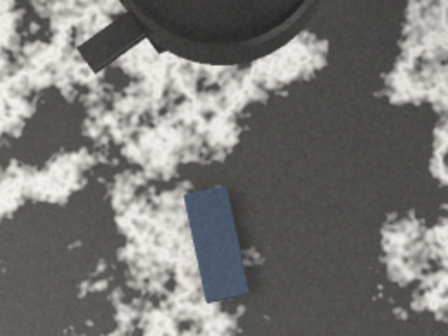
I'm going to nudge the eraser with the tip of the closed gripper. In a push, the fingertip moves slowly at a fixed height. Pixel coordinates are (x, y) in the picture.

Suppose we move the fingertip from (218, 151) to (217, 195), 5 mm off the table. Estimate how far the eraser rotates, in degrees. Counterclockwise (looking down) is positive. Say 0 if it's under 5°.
0
